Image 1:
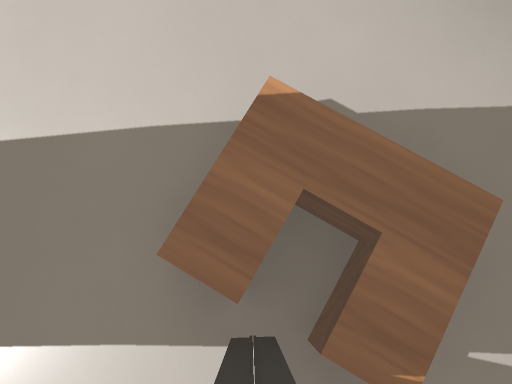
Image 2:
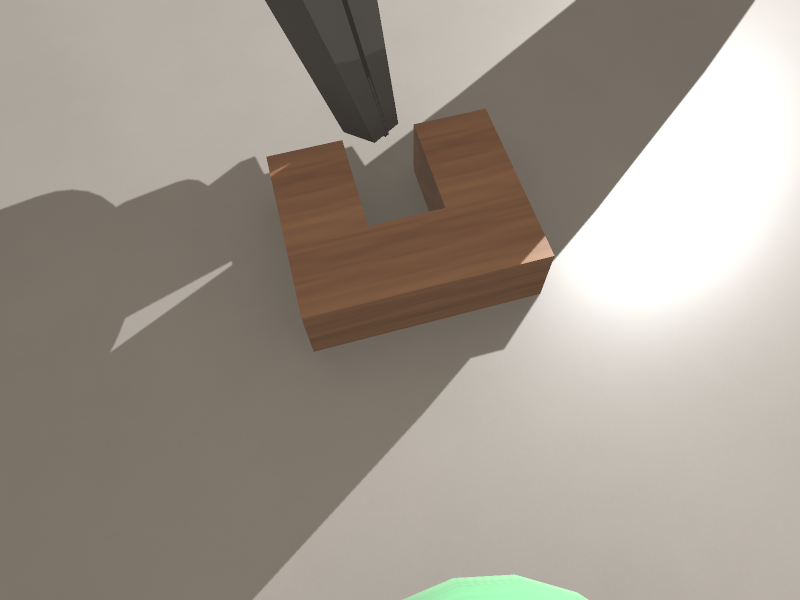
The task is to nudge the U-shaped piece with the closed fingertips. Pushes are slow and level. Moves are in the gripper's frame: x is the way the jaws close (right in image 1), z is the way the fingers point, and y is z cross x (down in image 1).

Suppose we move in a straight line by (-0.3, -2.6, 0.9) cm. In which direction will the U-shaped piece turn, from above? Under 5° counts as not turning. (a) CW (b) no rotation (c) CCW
a
